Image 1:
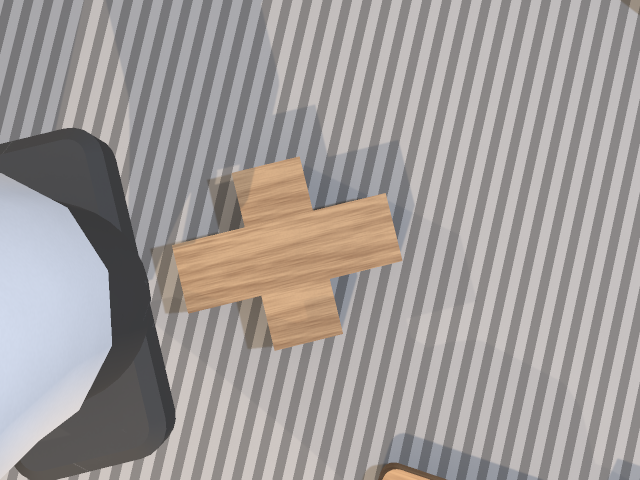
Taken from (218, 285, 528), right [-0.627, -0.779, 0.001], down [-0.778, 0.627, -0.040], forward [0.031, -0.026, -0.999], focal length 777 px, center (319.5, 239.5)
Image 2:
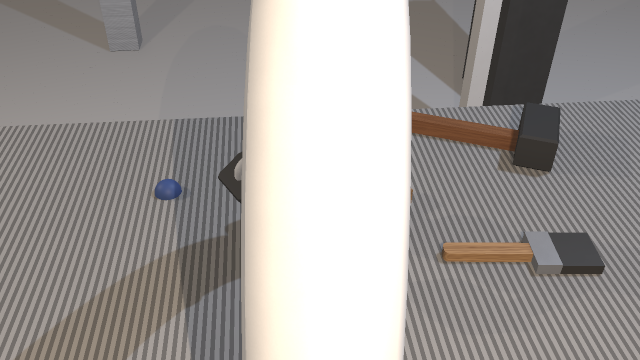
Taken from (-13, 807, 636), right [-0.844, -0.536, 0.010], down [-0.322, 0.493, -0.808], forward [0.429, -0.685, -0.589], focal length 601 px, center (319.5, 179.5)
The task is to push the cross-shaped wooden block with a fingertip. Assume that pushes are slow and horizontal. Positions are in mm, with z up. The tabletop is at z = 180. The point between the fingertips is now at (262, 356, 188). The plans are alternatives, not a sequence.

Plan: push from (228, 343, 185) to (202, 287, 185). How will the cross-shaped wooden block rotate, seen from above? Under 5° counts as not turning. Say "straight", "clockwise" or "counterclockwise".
counterclockwise

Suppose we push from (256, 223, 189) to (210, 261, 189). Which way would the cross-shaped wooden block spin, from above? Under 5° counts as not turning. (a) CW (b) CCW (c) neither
a

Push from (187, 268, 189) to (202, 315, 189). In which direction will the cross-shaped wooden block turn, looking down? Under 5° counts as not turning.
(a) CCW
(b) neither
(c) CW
c

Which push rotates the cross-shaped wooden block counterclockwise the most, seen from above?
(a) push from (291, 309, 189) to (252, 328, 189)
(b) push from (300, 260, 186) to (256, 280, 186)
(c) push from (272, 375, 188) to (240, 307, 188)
(a)

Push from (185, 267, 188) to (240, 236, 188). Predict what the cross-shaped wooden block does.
It slides, and turns counterclockwise by about 45° (seen from above).

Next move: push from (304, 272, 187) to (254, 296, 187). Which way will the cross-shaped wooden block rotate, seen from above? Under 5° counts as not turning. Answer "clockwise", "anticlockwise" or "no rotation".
anticlockwise
